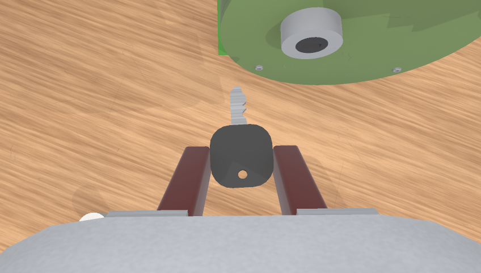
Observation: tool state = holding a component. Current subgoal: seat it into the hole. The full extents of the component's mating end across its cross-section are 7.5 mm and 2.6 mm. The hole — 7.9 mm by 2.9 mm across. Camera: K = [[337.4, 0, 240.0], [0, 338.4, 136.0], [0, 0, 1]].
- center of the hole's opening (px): (311, 45)
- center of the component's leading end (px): (237, 87)
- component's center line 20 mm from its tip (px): (240, 129)
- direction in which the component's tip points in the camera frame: [-0.06, -0.97, 0.23]
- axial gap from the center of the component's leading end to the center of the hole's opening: 11.8 mm
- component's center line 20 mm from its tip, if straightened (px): (237, 129)
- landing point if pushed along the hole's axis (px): (237, 63)
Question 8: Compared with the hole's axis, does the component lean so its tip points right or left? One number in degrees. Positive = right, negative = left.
-3
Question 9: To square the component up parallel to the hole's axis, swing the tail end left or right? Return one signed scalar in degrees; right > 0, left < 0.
-3
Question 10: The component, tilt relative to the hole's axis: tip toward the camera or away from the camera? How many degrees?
0°
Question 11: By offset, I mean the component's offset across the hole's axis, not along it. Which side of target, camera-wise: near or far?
Far.
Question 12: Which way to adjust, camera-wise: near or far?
Near.
